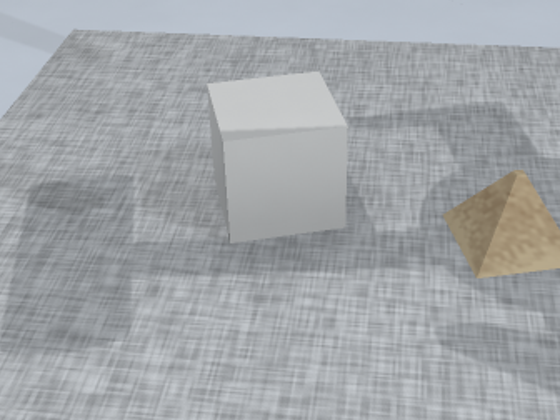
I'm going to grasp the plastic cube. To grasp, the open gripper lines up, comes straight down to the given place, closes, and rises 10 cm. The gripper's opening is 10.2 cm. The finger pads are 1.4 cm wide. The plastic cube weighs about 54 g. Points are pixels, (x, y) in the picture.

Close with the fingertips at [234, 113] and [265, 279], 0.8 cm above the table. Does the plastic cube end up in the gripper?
Yes.
